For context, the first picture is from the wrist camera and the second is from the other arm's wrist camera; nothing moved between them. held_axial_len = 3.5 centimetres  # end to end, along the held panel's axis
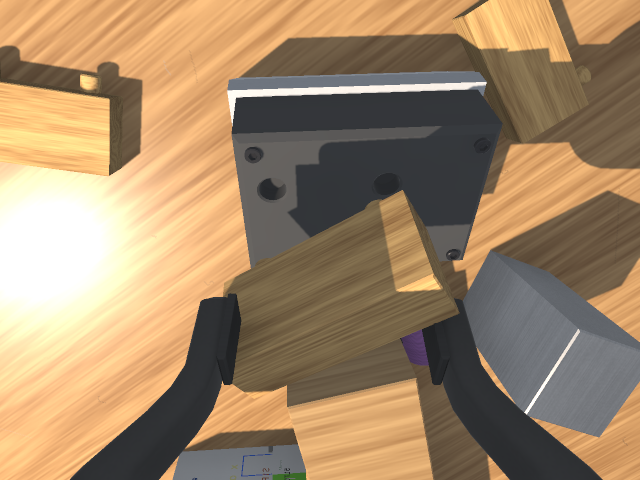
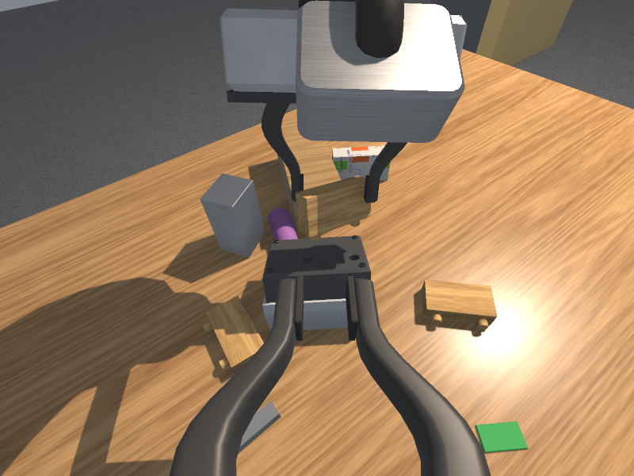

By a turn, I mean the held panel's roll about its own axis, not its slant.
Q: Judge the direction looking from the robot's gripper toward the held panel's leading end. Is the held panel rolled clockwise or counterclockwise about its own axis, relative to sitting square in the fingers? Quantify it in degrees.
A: counterclockwise, 32°
